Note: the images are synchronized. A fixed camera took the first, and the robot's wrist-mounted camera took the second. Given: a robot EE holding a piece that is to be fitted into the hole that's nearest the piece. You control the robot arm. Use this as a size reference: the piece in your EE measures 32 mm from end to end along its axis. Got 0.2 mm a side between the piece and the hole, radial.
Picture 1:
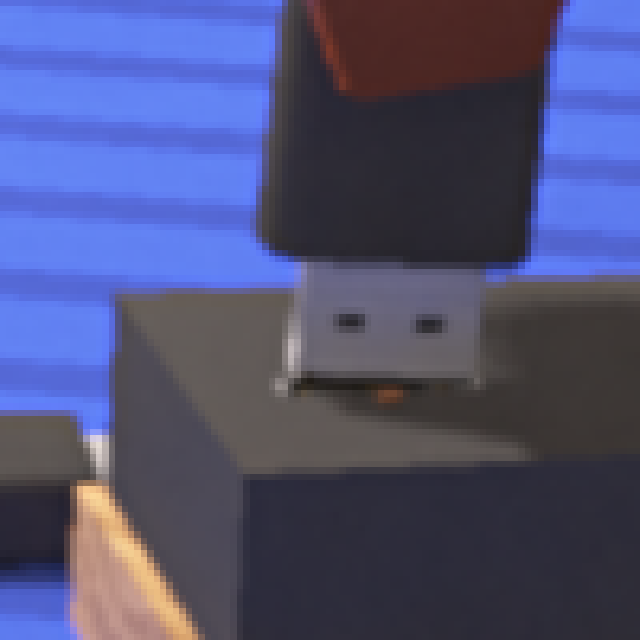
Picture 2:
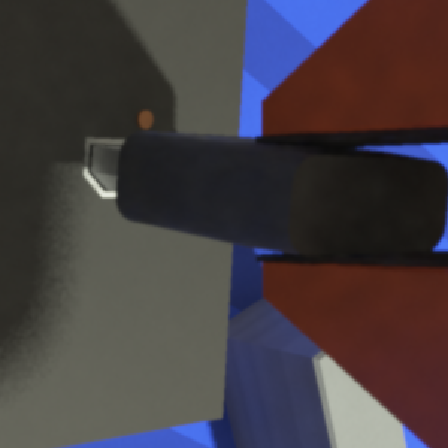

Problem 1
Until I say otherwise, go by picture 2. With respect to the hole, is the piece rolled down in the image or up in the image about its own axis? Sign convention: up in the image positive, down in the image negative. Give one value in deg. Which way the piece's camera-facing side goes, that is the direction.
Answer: 0.0

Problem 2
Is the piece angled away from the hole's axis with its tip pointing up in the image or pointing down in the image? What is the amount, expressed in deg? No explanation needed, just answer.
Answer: Up, 2.2°

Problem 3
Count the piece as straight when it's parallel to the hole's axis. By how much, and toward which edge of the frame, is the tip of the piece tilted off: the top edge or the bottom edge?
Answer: 2.2° toward the top edge

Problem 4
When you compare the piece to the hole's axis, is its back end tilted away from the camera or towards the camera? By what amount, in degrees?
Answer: Towards, 4.5°

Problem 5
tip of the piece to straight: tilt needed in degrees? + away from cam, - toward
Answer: -4.5°
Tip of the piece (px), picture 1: [376, 371]
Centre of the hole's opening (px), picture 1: [375, 380]
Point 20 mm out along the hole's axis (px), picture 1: [387, 124]
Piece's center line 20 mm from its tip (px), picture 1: [407, 113]
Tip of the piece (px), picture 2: [144, 168]
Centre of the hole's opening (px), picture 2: [140, 168]
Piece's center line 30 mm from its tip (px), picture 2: [354, 203]
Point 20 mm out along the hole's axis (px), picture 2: [282, 182]
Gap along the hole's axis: 0.7 mm
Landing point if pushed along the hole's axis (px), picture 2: [140, 168]
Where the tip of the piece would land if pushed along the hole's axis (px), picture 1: [376, 380]
